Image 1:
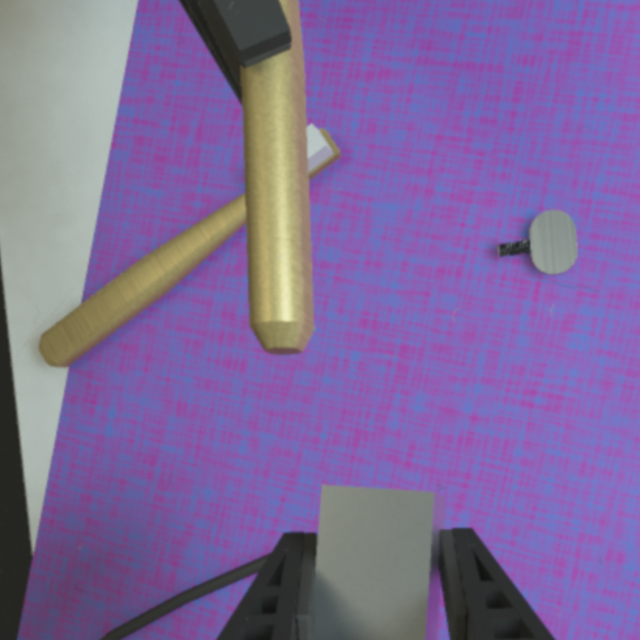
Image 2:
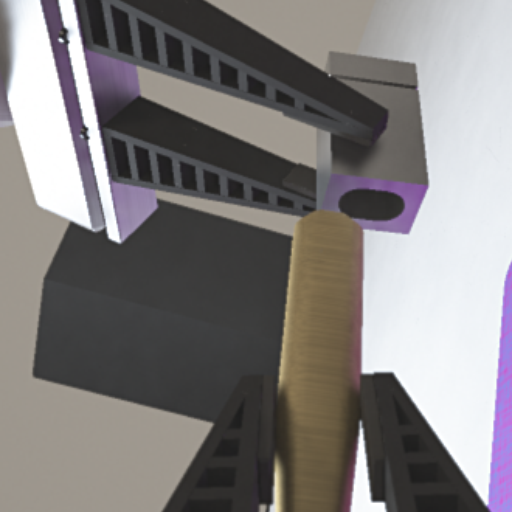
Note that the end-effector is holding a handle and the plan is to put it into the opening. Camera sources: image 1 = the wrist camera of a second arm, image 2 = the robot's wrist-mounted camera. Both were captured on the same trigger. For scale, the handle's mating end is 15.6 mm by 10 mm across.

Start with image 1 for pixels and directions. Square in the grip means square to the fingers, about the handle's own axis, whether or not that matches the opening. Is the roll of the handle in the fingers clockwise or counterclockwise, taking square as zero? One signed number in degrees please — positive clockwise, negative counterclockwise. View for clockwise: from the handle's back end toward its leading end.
9.9
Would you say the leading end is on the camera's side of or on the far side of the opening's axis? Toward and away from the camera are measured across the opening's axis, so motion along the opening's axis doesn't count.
camera's side
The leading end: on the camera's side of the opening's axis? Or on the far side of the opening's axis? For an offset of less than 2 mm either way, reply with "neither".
camera's side
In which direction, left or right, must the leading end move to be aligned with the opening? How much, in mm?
20.5 mm right
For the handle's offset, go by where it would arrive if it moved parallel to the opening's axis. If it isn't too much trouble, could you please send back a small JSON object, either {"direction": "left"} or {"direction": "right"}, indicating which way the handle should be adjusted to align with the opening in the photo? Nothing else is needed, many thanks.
{"direction": "right"}
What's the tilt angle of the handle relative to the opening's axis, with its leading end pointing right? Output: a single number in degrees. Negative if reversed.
6.4
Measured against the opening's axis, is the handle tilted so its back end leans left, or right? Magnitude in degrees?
6.4° left
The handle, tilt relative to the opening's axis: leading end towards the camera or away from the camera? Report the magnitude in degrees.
2.8° away
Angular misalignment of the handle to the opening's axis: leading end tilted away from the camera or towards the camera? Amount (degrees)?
2.8° away
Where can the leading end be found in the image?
[283, 351]
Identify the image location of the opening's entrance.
[387, 491]
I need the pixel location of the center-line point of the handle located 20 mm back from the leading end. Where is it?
[279, 238]
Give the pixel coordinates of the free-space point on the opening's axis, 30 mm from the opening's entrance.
[398, 332]
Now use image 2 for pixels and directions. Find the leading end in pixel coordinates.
[329, 220]
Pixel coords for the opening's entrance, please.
[371, 205]
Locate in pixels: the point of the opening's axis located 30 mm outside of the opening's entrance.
[376, 300]
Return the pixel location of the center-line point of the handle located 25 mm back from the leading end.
[324, 304]
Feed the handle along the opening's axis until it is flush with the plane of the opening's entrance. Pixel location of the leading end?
[328, 148]
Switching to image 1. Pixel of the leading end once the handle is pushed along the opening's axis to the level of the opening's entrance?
[272, 481]
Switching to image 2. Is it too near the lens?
Yes
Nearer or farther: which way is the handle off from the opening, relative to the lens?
Nearer
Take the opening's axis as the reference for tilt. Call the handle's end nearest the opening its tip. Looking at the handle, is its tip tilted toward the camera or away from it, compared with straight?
away
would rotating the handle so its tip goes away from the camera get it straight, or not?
no
